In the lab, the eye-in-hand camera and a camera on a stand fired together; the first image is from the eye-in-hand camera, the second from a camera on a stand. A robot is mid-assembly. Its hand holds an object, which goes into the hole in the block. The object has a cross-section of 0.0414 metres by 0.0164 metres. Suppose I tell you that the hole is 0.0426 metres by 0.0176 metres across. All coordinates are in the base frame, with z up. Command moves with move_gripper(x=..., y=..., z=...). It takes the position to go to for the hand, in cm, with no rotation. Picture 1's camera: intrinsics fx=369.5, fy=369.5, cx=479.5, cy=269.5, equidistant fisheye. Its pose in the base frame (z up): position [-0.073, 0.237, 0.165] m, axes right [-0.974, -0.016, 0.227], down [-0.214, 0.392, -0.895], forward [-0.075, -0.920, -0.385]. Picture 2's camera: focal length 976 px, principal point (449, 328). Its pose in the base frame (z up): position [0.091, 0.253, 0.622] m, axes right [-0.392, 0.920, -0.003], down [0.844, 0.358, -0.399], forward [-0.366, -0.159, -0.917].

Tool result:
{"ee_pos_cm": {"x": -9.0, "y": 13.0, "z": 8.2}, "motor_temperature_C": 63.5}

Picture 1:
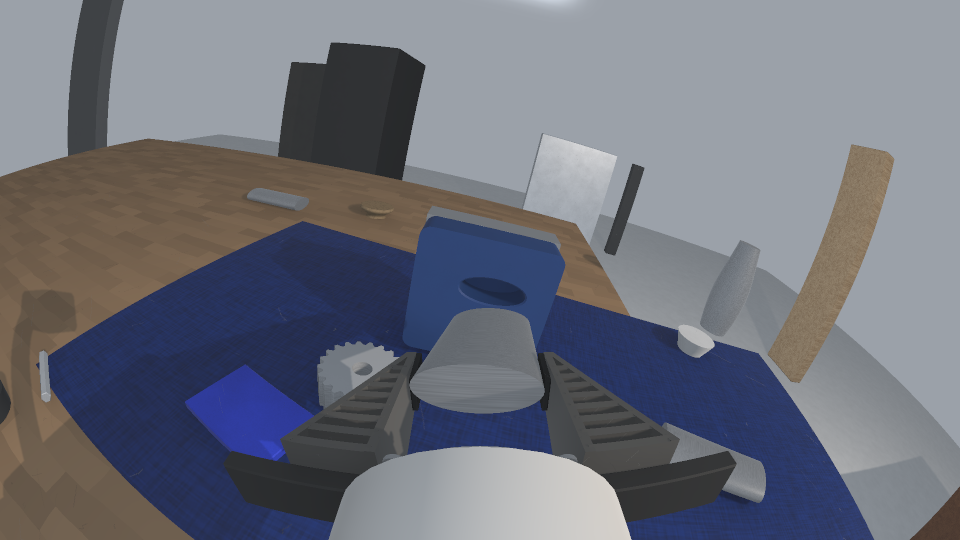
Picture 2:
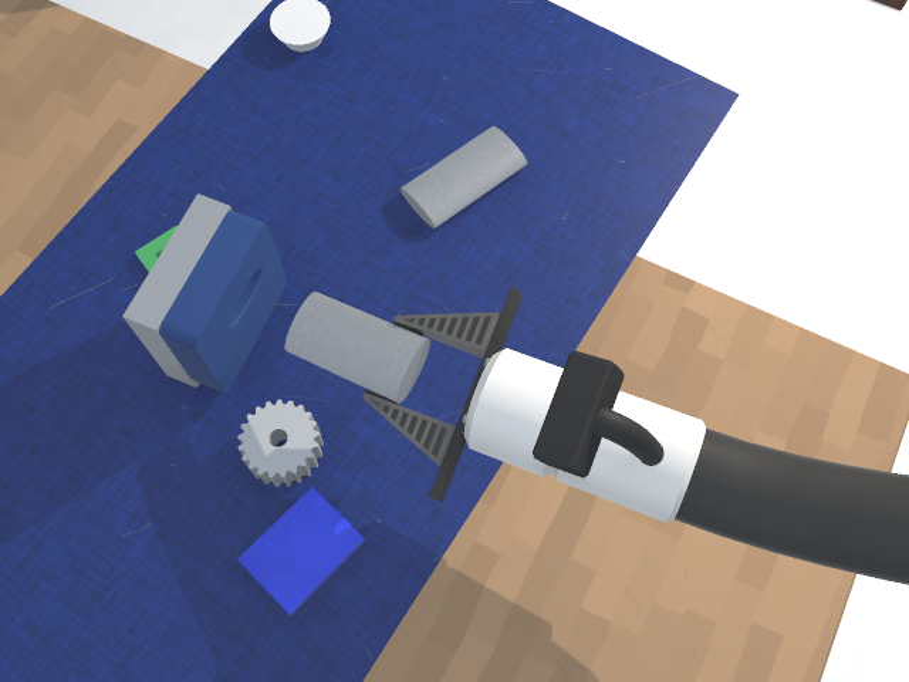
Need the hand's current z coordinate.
8.2
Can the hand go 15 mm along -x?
move_gripper(x=-10.5, y=13.0, z=8.2)
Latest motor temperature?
63.5 C
